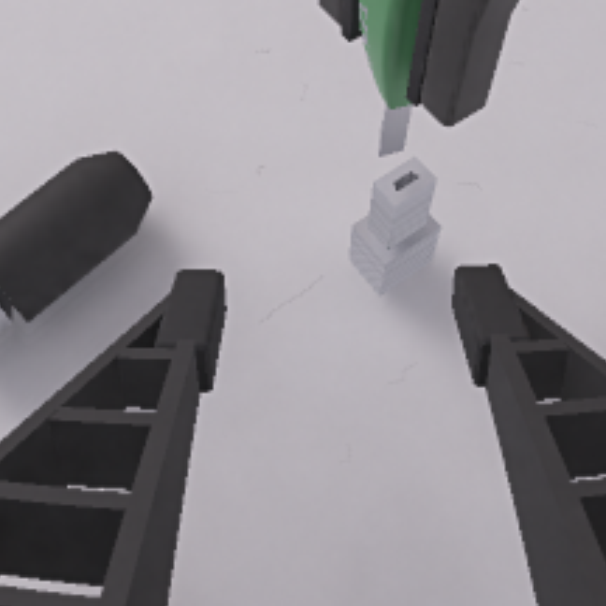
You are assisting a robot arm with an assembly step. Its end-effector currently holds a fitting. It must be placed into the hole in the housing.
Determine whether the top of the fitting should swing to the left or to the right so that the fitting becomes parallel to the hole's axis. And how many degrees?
Left, 1°
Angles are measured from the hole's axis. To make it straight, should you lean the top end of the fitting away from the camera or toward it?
toward
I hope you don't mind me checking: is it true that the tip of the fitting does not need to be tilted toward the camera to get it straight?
Yes
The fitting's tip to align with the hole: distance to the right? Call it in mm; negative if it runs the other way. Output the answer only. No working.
3.3
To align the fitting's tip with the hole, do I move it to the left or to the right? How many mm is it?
Right, 3.3 mm
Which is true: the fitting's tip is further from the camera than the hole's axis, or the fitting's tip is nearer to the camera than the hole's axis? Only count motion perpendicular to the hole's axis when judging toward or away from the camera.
Further
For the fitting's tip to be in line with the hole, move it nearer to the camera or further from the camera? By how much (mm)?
Nearer, 2.8 mm
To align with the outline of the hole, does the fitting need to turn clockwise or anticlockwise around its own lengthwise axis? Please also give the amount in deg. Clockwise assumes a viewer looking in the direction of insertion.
Unclear from this view: probably between 3° clockwise and 27° anticlockwise. A closer look or another angle would help.
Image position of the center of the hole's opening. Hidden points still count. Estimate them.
x=405, y=180
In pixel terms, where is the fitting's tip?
x=389, y=151
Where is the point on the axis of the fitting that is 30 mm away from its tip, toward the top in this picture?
x=411, y=14
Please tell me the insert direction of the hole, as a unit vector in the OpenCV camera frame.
[0.00, 0.61, 0.80]
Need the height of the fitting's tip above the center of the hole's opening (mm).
3.6 mm
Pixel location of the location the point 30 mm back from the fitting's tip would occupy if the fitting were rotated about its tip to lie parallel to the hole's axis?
x=406, y=18
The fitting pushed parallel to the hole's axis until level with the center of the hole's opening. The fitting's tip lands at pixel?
x=387, y=163
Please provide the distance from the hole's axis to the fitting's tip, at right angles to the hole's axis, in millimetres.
4.3 mm
